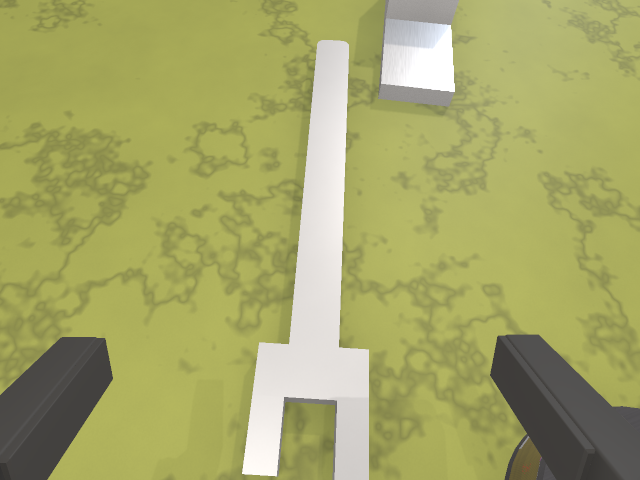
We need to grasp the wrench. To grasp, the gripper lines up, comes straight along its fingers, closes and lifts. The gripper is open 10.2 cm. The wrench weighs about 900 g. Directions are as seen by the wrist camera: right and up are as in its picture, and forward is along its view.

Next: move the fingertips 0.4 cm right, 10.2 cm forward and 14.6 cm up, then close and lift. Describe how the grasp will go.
The fingers miss it, and close on air.

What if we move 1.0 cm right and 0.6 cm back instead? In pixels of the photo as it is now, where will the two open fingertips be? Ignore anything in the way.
[139, 365] and [543, 361]

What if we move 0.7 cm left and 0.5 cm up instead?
[82, 339] and [465, 337]
